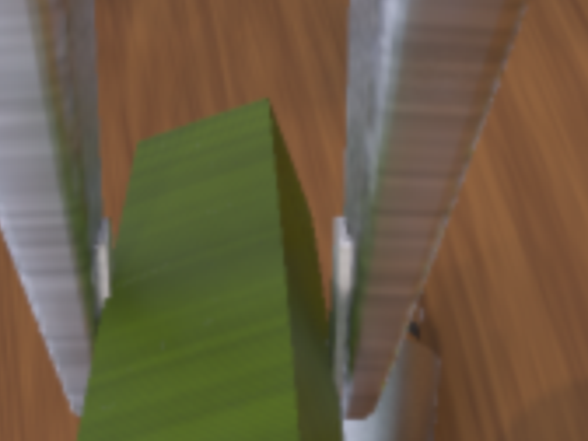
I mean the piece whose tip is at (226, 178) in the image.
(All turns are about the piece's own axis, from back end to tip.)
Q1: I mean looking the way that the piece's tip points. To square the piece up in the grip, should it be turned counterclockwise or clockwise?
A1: Clockwise
